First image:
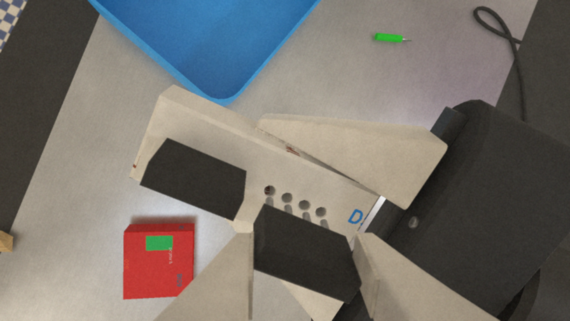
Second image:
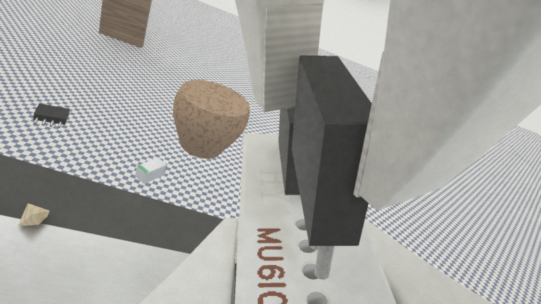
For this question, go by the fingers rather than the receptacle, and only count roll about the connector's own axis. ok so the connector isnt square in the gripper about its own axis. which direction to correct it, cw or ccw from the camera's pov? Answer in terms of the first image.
ccw
